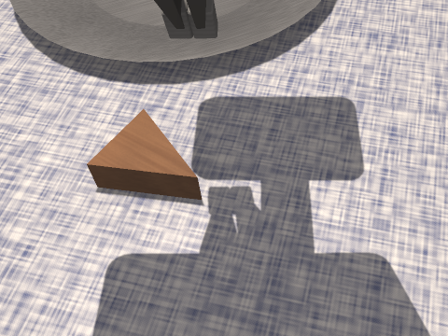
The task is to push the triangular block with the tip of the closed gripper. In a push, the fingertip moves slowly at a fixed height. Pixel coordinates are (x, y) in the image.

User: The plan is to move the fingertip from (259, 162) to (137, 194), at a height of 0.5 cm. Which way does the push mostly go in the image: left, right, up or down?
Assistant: left

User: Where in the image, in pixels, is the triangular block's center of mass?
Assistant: (146, 160)

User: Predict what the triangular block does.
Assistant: It slides, and turns clockwise by about 70° (seen from above).
